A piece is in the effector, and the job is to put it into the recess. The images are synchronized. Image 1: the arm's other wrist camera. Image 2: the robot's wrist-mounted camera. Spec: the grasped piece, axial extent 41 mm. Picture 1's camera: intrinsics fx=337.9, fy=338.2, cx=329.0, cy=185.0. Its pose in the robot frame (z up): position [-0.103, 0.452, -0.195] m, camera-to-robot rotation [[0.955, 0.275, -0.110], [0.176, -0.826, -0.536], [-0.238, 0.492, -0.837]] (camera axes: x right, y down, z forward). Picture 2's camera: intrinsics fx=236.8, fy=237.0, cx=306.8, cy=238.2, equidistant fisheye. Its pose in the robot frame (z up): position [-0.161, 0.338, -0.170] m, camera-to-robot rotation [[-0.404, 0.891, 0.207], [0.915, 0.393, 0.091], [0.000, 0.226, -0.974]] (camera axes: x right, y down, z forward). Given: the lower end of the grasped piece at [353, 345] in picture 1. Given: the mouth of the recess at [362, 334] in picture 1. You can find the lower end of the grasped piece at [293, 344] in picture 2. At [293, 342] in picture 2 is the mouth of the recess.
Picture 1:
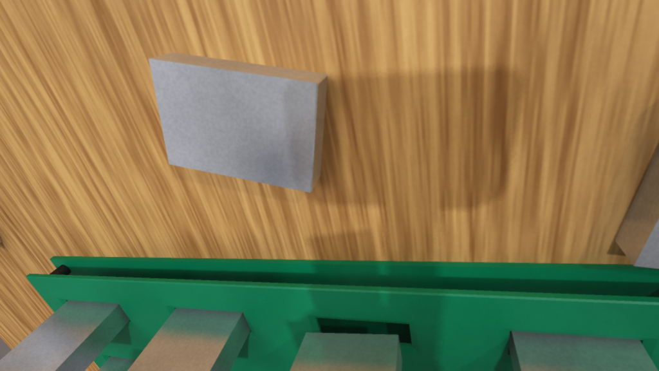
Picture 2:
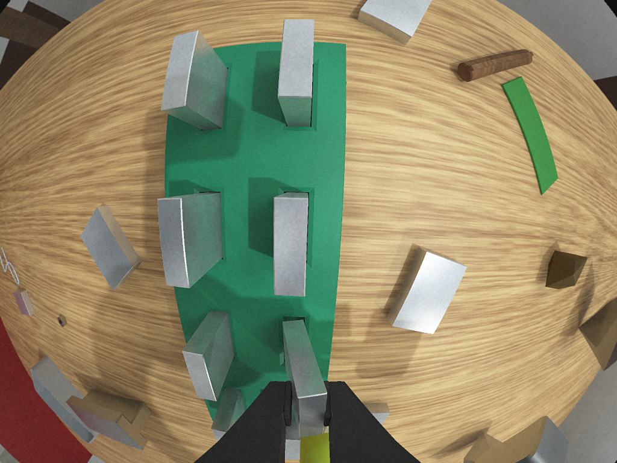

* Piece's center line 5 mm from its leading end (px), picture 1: [349, 358]
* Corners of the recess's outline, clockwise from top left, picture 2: [282, 317], [304, 318], [303, 364], [283, 363]
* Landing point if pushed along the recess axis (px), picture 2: [293, 339]
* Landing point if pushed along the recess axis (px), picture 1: [355, 333]
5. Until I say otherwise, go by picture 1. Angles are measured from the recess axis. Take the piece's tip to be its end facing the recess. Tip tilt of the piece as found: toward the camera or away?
As found, the tip is tilted 11° away from the camera.
